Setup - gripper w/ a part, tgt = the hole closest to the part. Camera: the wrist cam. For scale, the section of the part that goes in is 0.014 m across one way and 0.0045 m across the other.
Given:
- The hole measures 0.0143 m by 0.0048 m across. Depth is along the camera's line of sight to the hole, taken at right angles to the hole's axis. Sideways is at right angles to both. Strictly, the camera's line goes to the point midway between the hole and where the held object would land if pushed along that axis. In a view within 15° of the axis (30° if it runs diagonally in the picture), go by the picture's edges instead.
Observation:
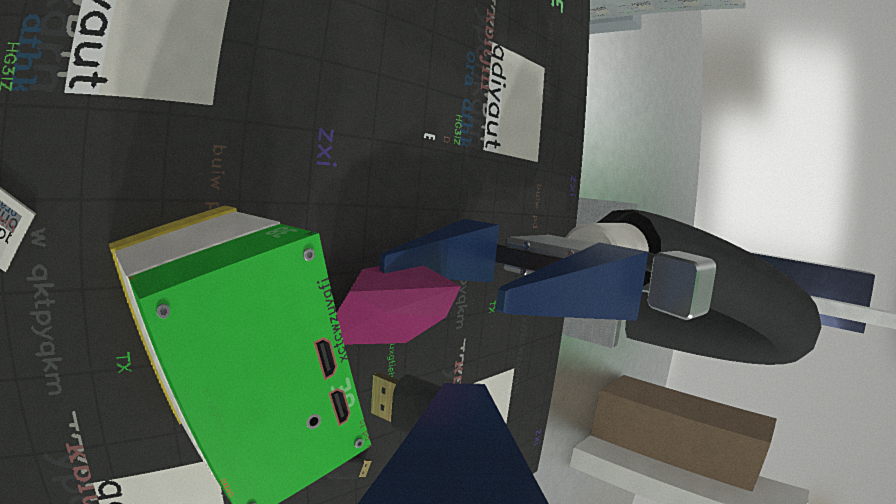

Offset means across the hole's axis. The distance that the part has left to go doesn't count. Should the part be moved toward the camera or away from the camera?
toward the camera
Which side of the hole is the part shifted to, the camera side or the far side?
The far side, 1.9 mm.
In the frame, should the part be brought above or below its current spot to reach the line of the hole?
Above
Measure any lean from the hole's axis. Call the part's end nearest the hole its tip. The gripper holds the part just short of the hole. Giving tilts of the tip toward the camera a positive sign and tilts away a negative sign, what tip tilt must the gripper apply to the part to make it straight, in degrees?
-17°
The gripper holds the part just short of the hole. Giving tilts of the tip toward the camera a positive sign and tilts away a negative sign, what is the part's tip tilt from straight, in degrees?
+17°
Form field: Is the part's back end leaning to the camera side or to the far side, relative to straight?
The back end leans 17° to the far side.
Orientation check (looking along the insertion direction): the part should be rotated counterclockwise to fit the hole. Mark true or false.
True
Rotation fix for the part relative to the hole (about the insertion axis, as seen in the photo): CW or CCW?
CCW
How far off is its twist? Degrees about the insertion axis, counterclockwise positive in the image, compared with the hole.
-12
